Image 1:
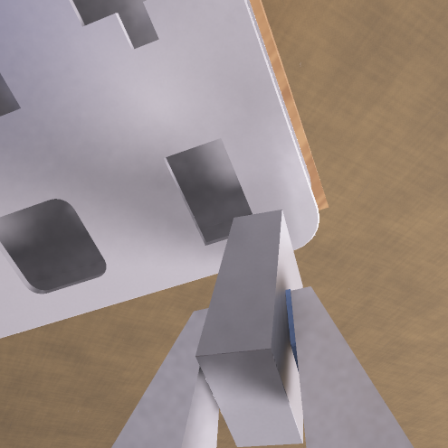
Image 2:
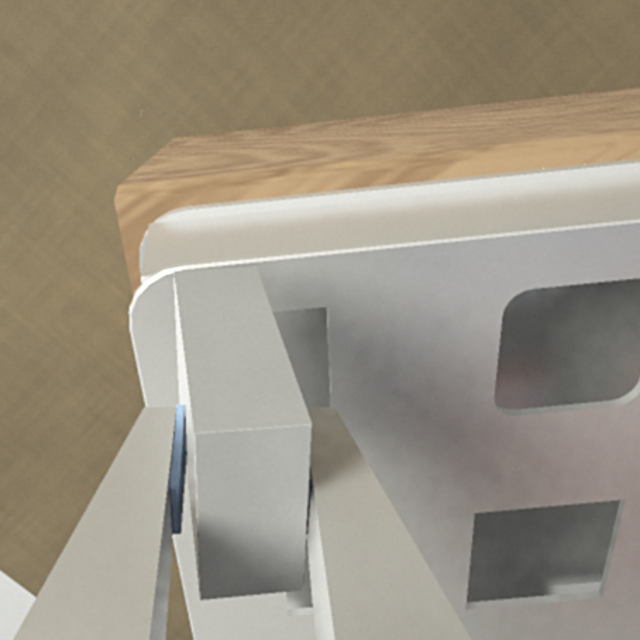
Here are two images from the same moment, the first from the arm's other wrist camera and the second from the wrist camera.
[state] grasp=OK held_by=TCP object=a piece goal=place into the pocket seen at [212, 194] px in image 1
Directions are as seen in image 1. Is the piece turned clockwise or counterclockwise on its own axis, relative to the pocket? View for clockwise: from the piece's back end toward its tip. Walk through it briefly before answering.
Across its tip, its midline runs from (246, 256) to (293, 249)
Matched to the pocket, that would run from (247, 257) to (292, 247)
So it's rolled about 6° clockwise
=> clockwise
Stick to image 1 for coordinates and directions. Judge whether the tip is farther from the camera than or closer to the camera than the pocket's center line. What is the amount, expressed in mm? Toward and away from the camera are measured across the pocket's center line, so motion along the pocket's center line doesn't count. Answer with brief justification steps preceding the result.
Image 1: tip at (269, 252), pocket at (212, 194)
Image 2: tip at (216, 339), pocket at (284, 379)
Let g be the gap along the axis, d the offset away from image 1's camera, and s the offset to the right in image 1
s ≈ 17.9 mm
In image 1 it looks 10.8 mm out along the axis: 0.44 g + 0.89 d - 0.16 s = 10.8
In image 2 it looks -8.0 mm out along the axis: 0.59 g - 0.7 d - 0.4 s = -8.0
Solving: g = 10.6 mm, d = 10.1 mm
=> farther, 10.1 mm
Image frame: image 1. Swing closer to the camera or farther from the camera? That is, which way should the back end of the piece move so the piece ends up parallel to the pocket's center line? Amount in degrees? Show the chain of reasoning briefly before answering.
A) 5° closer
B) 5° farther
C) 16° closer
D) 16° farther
Tip at (269, 252)
30 mm back along its center line: (259, 341)
If it were straight, that would be at (270, 333)
The difference has a component of 10.5 px farther from the camera
At about 3.77 px/mm, that's 10.5 / 3.77 = 2.8 mm
Its back end leans asin(2.8 / 30) = 5° that way, so its tip points closer to the camera
=> A
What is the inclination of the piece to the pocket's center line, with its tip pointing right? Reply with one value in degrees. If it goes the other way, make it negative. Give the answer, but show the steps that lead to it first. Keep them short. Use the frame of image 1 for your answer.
Tip at (269, 252)
30 mm back along its center line: (259, 341)
If it were straight, that would be at (270, 333)
The difference has a component of 9.2 px left
At about 4.83 px/mm, that's 9.2 / 4.83 = 1.9 mm
Its back end leans asin(1.9 / 30) = 4° that way, so its tip points right
=> 4
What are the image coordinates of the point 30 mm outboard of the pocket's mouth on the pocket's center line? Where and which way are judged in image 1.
(195, 252)
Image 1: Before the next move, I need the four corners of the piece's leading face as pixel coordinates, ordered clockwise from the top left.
(233, 217), (282, 209), (302, 285), (258, 291)
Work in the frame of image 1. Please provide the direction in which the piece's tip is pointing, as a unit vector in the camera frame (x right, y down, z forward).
[0.09, -0.45, 0.89]
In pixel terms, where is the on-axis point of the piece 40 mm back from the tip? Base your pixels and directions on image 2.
(248, 499)
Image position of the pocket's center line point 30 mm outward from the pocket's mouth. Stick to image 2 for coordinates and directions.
(300, 491)
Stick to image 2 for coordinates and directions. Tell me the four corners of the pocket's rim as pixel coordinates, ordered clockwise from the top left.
(231, 316), (327, 306), (333, 435), (246, 443)
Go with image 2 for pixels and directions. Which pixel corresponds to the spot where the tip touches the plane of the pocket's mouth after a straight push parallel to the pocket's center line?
(215, 307)
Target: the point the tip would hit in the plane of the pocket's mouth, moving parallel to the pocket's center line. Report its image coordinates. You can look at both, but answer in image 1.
(269, 233)
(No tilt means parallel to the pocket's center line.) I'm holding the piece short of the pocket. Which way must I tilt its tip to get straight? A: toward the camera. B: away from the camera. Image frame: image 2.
A
